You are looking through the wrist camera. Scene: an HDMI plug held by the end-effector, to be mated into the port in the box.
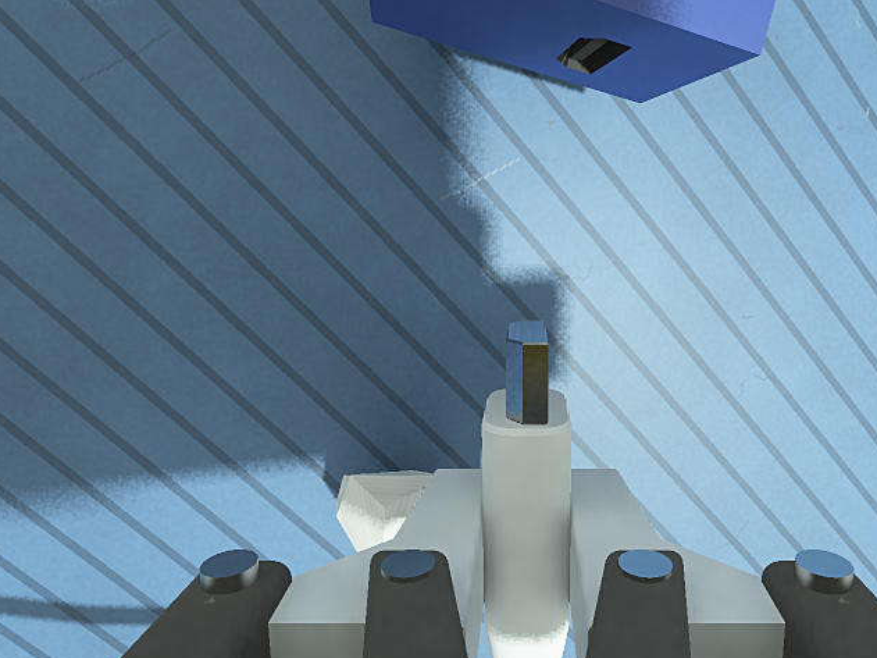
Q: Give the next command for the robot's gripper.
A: Swing the HDMI plug's rear end 13 deg left and 3 deg to the near side, pivoting on its tip. Turn it 11 deg clockwise, as seen from its rear end. Move the HDMI plug 2 mm to the far side. Then slide it straight in.
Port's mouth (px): (588, 55)
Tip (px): (526, 330)
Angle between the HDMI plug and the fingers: 90 deg
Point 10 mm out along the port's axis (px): (566, 145)
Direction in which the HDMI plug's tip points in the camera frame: [0.00, -0.98, -0.18]
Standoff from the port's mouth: 31 mm
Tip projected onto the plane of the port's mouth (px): (594, 51)
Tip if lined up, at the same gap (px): (523, 327)
